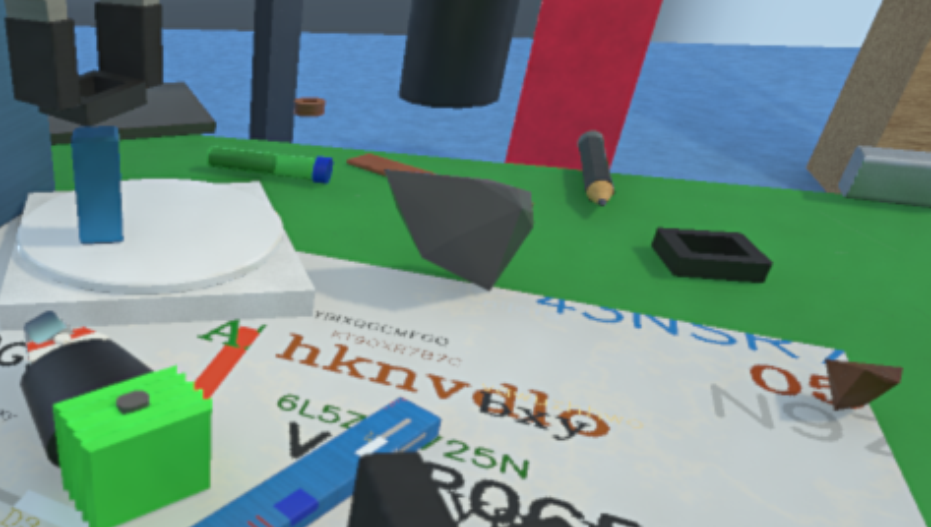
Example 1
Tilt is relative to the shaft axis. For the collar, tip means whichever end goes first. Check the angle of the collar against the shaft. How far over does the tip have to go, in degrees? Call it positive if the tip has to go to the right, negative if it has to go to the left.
-3°
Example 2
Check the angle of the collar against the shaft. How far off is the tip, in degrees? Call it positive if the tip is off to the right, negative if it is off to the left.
+3°
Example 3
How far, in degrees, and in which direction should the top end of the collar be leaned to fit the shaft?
3° to the right
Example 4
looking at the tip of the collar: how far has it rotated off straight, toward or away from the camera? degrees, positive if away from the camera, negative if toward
+4°
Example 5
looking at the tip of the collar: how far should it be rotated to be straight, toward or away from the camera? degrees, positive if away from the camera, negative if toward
-4°
